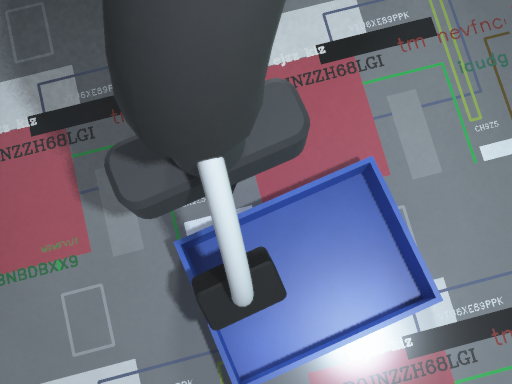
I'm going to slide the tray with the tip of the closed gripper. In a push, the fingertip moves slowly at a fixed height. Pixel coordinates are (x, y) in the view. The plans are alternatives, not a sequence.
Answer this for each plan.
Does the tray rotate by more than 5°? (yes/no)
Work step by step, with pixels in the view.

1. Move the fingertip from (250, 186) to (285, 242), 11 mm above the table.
Center of mass: (304, 273)
The line of the push goes through the center of mass.
That leaves almost no lever to turn it.
Answer: no

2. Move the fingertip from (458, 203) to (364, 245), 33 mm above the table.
Center of mass: (304, 273)
The line of the push goes through the center of mass.
That leaves almost no lever to turn it.
Answer: no

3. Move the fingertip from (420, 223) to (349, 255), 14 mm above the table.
Center of mass: (304, 273)
Looking along the push, its line passes 2 mm left of the center of mass.
That leaves almost no lever to turn it.
Answer: no

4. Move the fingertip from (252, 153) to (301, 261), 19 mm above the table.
Center of mass: (304, 273)
Looking along the push, its line passes 1 mm left of the center of mass.
That leaves almost no lever to turn it.
Answer: no

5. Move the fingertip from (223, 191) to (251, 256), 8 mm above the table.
Center of mass: (304, 273)
Looking along the push, its line passes 32 mm right of the center of mass.
Pushing on the right turns it counterclockwise.
Answer: yes

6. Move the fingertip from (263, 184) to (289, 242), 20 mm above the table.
Center of mass: (304, 273)
Looking along the push, its line passes 1 mm right of the center of mass.
That leaves almost no lever to turn it.
Answer: no
